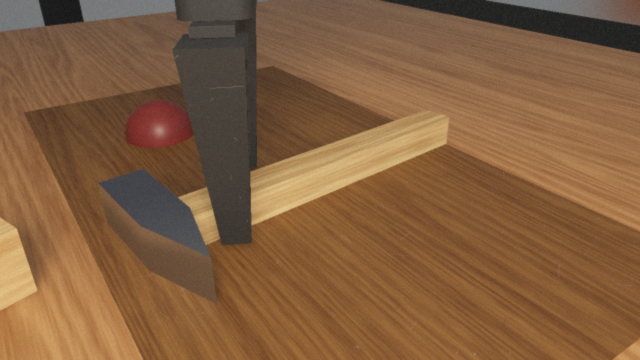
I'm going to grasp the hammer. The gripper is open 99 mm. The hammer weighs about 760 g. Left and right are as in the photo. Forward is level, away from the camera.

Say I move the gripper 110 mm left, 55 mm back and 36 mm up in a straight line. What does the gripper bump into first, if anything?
The hammer
